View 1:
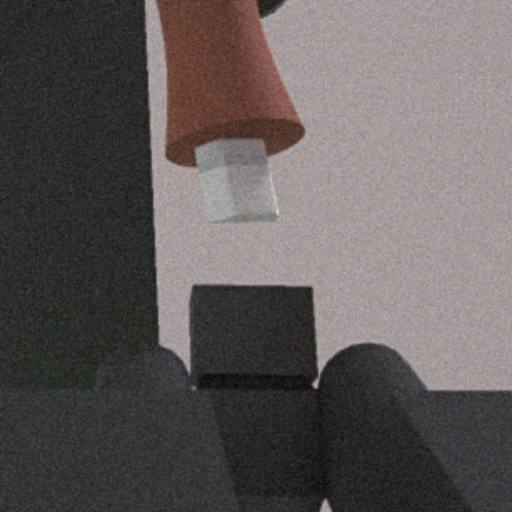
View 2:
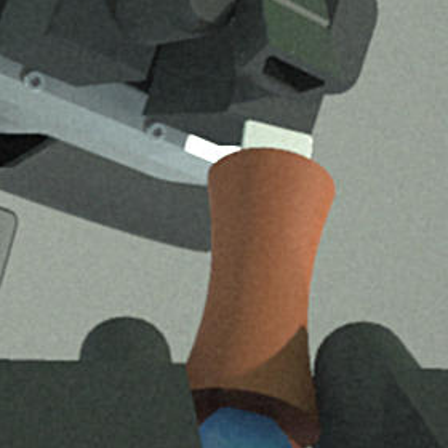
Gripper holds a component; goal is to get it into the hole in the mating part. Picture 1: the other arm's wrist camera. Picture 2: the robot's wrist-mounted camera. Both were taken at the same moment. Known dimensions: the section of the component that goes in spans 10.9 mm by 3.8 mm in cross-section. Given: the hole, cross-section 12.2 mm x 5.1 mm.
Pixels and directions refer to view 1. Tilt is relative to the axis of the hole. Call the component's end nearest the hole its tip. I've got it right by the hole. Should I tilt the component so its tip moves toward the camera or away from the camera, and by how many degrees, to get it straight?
Tip toward the camera, 7°
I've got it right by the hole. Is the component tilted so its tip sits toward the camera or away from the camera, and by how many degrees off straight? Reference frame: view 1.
Tip away from the camera, 7°
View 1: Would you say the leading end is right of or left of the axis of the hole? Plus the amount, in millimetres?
0.4 mm right
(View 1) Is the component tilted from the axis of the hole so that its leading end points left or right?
right
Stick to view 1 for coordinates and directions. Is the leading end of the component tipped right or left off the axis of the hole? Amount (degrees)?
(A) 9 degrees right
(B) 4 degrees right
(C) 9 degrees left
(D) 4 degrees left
A
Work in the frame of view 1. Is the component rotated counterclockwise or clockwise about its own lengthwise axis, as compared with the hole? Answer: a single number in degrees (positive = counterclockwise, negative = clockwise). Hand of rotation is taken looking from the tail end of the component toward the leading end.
24
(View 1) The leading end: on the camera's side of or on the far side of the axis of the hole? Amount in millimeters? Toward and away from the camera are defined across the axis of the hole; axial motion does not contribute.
4.6 mm to the camera's side
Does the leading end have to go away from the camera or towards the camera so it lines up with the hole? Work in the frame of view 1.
away
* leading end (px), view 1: (249, 218)
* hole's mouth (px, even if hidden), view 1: (249, 294)
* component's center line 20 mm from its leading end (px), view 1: (222, 81)
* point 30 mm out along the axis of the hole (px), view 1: (242, 96)
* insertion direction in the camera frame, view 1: [-0.03, 0.91, -0.41]
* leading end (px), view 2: (275, 134)
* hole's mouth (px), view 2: (289, 77)
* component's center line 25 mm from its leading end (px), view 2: (261, 263)
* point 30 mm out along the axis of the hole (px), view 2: (313, 229)
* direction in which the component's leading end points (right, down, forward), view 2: [0.21, -0.76, 0.62]
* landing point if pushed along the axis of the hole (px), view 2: (270, 93)
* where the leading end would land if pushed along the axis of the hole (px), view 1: (252, 284)
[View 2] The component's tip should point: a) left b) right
a
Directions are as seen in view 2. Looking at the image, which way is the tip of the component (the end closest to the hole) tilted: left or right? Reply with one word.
right
